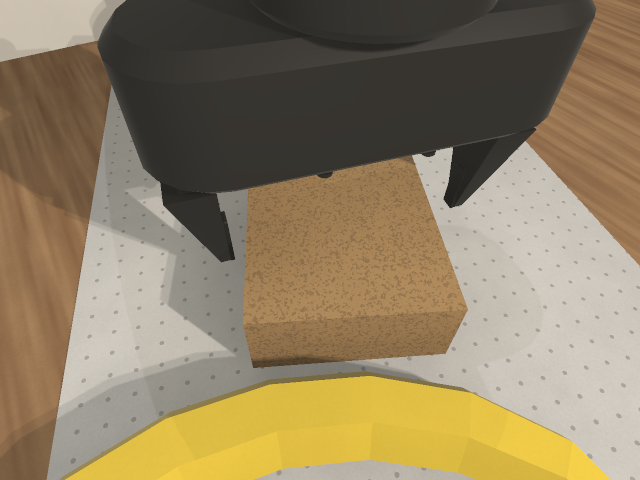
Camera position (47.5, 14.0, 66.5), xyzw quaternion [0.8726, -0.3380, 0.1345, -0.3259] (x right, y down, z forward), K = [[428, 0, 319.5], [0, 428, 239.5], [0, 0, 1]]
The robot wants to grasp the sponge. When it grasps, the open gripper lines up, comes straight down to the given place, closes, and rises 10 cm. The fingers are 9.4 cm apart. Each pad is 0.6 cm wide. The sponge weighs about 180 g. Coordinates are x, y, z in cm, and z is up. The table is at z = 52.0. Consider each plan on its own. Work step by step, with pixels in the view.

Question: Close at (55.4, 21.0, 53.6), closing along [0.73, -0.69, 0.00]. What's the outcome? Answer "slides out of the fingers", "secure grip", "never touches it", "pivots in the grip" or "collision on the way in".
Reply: Open fingertips: (221, 253) and (463, 258)
Their height above the table: 1.6 cm
Way in: clear.
The fingers overlap it by 1.4 cm from their tips.
Width at the pads: 7.0 cm
Once gripped, the pads press on it about 5° from head-on.
Weight: about 180 g
Center of mass: (336, 223), 1.8 cm horizontally from the middle of where it's gripped
The pads can hold that.
Answer: secure grip

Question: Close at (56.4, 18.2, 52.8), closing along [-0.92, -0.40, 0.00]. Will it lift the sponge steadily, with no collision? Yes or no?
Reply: Open fingertips: (369, 411) and (439, 218)
Their height above the table: 0.8 cm
Way in: a finger hits the banana at (364, 393).
Answer: No

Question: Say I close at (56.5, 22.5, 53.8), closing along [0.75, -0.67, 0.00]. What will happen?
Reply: Open fingertips: (222, 217) and (449, 217)
Their height above the table: 1.8 cm
Way in: clear.
The fingers overlap it by 1.2 cm from their tips.
Width at the pads: 7.0 cm
Once gripped, the pads press on it head-on.
Weight: about 180 g
Center of mass: (336, 223), 0.1 cm horizontally from the middle of where it's gripped
The pads can hold that.
Answer: It's held firmly, and lifts cleanly.
